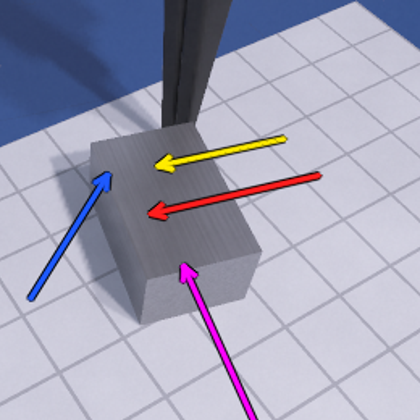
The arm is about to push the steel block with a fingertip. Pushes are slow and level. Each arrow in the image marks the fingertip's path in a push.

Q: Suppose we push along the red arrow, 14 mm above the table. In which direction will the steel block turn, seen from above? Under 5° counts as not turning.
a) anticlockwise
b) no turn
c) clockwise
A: a
